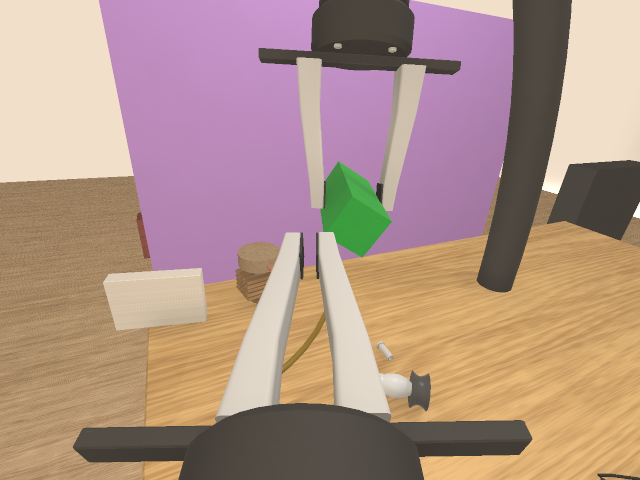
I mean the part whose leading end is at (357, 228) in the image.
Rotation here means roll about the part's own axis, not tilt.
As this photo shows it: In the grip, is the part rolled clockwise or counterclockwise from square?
Clockwise
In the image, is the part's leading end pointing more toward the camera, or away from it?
Toward
